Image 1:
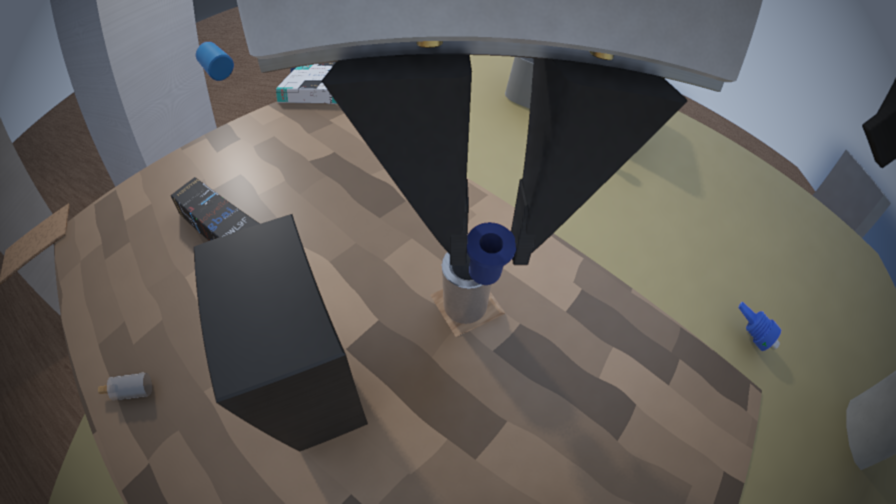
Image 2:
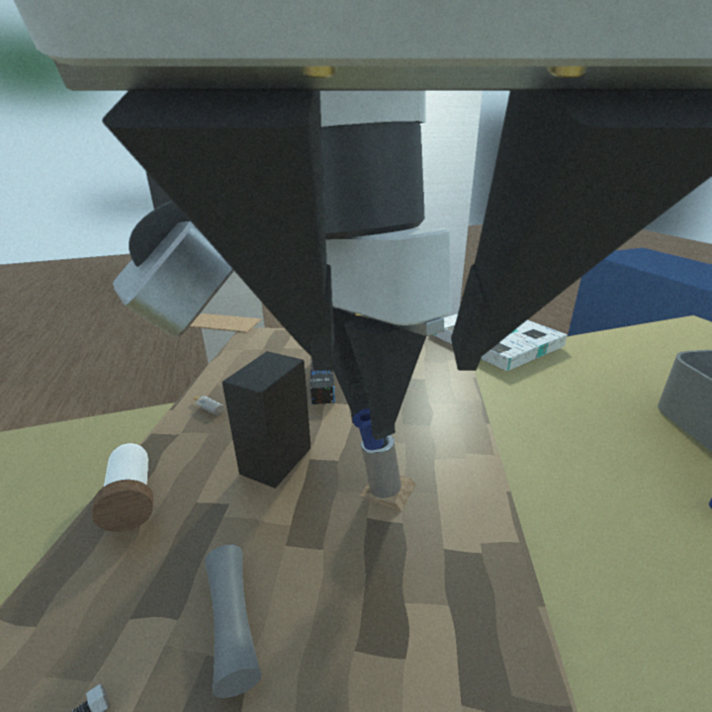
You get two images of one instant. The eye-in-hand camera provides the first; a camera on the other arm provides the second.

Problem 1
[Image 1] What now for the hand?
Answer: Tilt the gripped insert's back end 4.9° away from the viewer, pivoting on its tip. Shift the gripped insert 6.7 mm to the left and 5.1 mm away from the viewer. Then push it straight in.
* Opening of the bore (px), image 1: (468, 264)
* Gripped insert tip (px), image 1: (485, 270)
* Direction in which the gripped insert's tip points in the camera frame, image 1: [-0.02, 0.50, 0.87]
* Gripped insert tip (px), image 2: (373, 443)
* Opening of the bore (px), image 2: (377, 442)
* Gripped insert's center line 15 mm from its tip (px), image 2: (368, 423)
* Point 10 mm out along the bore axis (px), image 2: (374, 428)
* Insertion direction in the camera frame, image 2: [0.18, 0.91, 0.38]
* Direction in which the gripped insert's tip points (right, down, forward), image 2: [0.24, 0.87, 0.43]
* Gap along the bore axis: 5.1 mm
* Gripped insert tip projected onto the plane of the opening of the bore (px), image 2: (375, 450)
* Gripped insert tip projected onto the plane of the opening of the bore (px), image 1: (484, 277)
